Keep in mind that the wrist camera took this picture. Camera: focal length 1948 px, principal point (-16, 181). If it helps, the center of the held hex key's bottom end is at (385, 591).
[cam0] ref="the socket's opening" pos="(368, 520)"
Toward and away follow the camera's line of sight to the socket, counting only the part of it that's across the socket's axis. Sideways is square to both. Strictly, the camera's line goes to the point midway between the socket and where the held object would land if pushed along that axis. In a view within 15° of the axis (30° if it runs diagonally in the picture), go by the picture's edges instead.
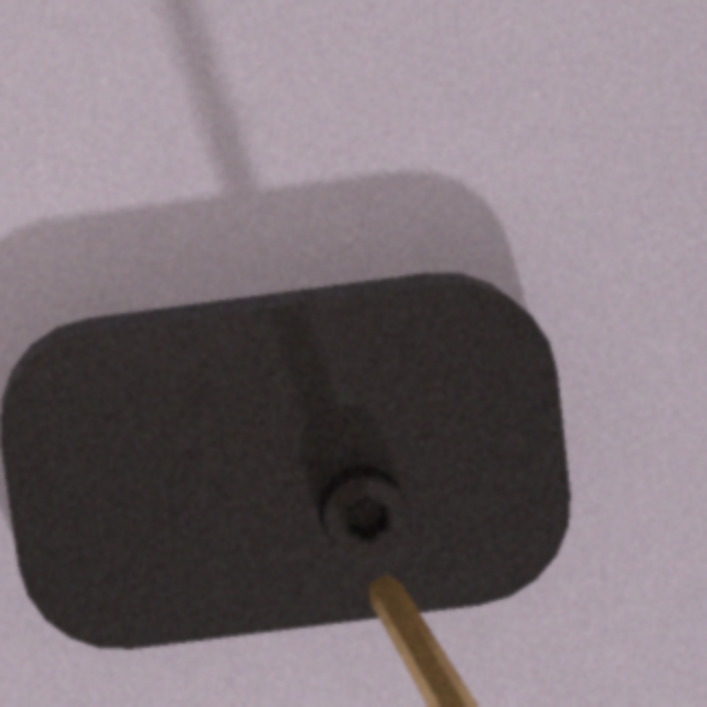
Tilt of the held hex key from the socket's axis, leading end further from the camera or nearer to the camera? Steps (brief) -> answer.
If it were straight, the held hex key would be seen about 22° from end-on
It's seen about 16° from end-on
Its tail end leans 22 - 16 = 6° nearer to the camera, so its leading end points further from the camera
Answer: further
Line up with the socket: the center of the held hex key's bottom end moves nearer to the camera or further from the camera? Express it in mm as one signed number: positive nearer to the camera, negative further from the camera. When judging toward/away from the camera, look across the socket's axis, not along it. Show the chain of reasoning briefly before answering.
Leading end at (385, 591), socket at (368, 520)
Gap along the axis ≈ 3.6 mm
Pushed straight in, it lands at (379, 580)
Its miss has a component of 58.3 px further from the camera
Scale that way ≈ 8.86 px/mm
Offset = 58.3 / 8.86 = 6.6 mm
Answer: 6.6
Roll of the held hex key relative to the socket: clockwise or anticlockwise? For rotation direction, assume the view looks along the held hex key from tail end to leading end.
clockwise
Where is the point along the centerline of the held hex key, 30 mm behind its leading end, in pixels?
(432, 671)
